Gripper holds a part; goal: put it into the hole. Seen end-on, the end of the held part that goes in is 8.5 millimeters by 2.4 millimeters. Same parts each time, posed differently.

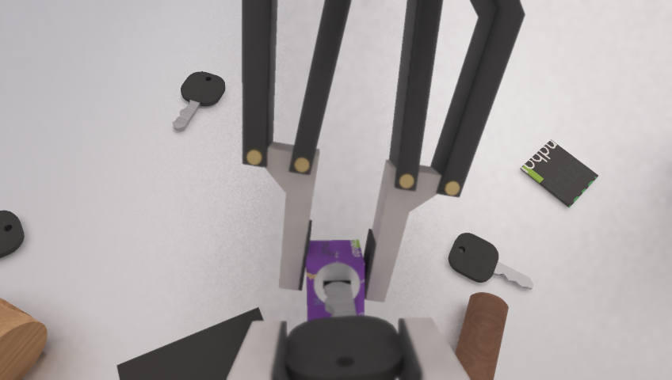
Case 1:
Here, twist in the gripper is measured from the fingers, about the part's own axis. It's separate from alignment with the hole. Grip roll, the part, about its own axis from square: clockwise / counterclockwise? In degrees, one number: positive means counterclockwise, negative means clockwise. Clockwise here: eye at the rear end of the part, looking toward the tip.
2
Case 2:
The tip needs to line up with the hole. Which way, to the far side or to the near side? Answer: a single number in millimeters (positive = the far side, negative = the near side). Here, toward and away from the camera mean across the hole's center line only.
0.0
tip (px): (336, 285)
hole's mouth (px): (336, 284)

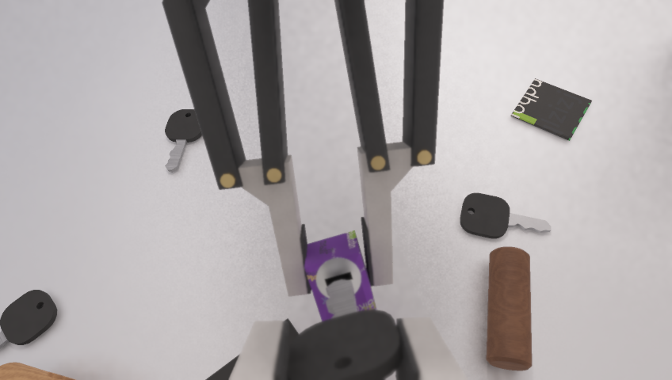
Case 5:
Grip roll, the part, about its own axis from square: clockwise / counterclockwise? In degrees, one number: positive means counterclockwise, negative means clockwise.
16
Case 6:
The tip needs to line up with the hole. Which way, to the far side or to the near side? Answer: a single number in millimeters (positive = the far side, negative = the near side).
-0.1
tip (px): (338, 284)
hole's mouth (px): (338, 279)

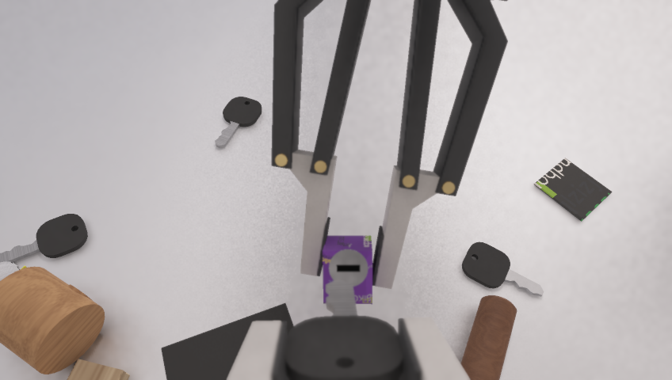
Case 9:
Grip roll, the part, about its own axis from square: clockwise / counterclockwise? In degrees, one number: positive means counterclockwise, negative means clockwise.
0
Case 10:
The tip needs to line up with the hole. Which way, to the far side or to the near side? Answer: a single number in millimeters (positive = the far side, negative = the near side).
2.7
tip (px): (338, 284)
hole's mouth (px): (348, 268)

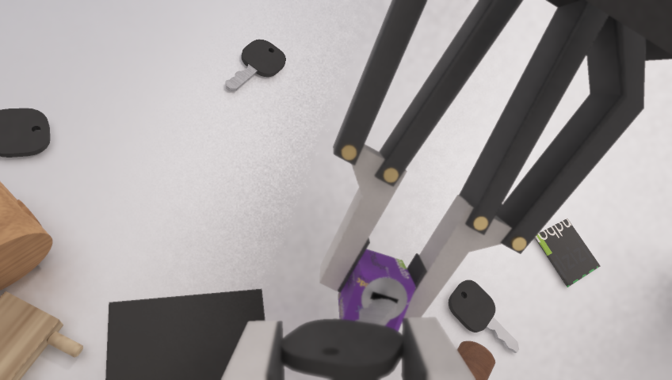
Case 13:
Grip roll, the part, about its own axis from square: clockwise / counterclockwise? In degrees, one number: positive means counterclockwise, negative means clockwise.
-2
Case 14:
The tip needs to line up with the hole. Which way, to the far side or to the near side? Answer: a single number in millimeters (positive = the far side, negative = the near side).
0.0
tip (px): (385, 303)
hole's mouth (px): (384, 299)

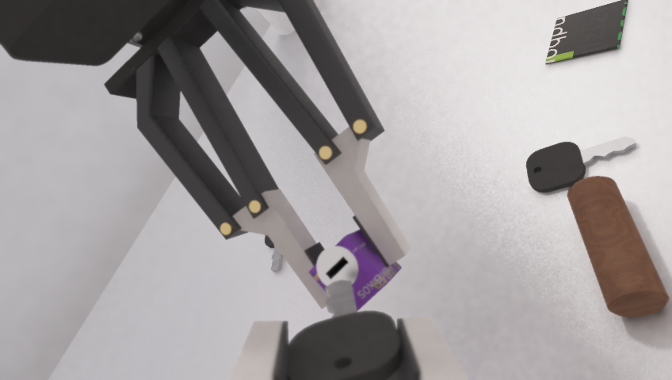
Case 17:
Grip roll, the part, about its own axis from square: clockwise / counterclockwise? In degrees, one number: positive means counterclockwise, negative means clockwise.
13
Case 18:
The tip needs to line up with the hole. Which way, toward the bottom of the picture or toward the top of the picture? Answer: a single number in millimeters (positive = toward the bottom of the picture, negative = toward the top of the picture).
-3.5
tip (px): (338, 284)
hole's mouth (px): (337, 267)

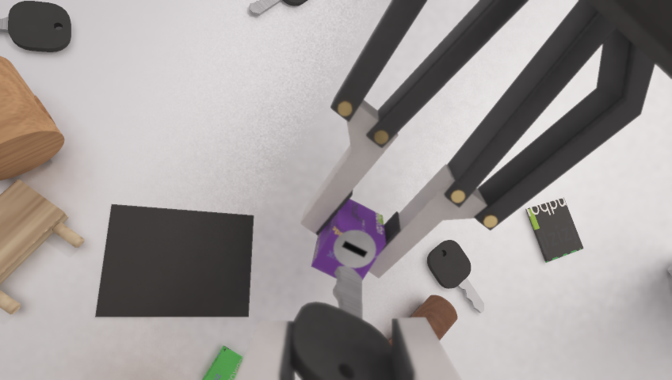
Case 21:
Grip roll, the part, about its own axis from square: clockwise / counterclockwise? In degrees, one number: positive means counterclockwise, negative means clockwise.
-28
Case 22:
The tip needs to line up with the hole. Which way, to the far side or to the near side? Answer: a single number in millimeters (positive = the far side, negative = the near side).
0.7
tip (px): (348, 270)
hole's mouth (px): (354, 249)

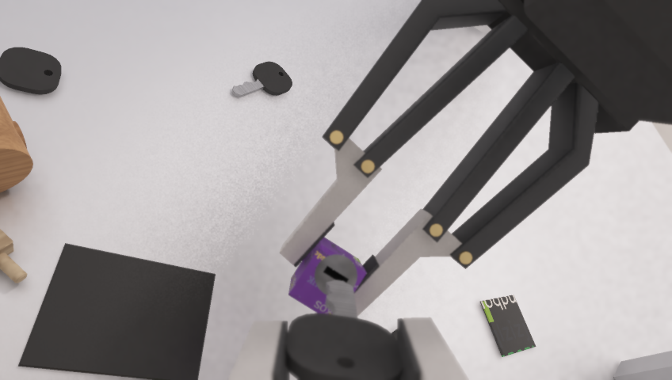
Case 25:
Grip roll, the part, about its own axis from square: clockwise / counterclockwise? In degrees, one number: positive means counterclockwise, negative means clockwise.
-10
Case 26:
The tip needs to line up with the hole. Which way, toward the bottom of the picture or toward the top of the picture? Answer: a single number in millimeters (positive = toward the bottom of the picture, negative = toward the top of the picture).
0.0
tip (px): (338, 284)
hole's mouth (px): (335, 275)

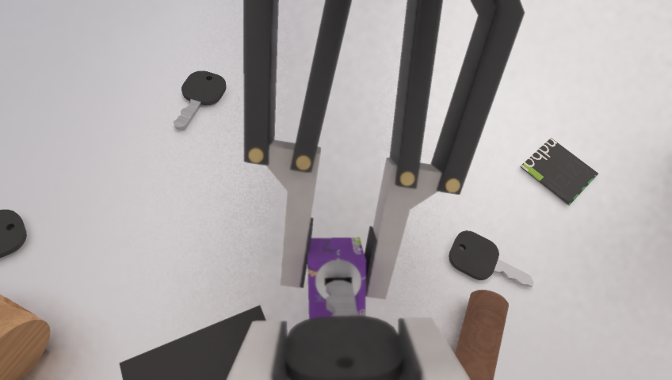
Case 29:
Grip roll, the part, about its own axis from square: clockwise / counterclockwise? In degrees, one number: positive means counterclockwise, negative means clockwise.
0
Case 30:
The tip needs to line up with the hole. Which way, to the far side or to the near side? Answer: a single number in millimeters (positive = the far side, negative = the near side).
0.0
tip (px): (338, 284)
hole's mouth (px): (338, 281)
